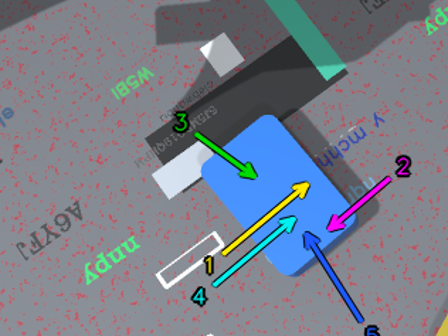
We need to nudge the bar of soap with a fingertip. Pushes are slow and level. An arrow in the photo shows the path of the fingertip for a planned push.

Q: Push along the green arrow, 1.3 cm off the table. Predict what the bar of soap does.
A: It slides along with almost no turn.
